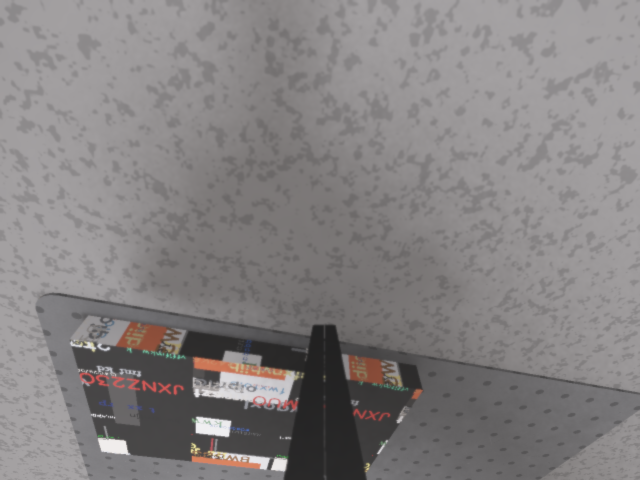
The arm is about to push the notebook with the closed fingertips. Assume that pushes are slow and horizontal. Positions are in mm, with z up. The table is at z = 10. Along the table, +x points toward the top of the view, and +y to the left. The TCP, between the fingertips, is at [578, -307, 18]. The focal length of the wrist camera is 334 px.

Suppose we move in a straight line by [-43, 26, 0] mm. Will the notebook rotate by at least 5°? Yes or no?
No
